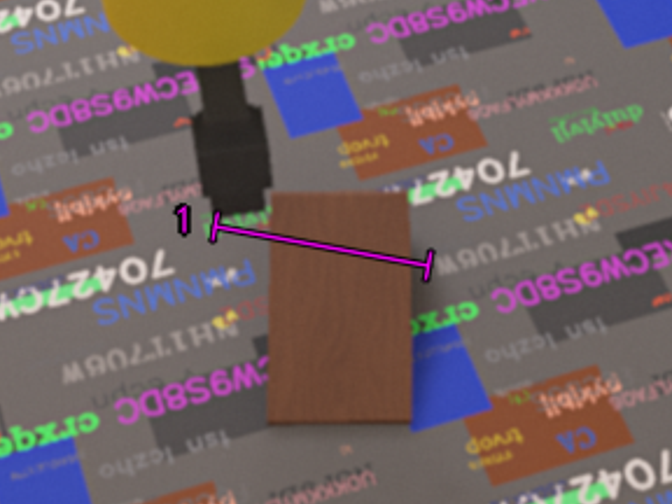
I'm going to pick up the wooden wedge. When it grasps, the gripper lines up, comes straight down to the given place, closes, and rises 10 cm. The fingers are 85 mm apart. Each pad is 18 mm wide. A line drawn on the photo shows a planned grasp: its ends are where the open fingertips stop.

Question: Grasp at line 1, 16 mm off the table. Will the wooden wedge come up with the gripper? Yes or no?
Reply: Yes
